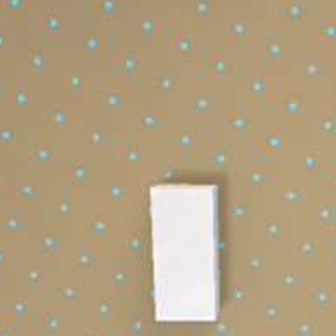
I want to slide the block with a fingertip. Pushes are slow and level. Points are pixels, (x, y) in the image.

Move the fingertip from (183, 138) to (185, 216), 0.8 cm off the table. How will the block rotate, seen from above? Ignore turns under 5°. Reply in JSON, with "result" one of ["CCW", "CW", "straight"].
{"result": "straight"}
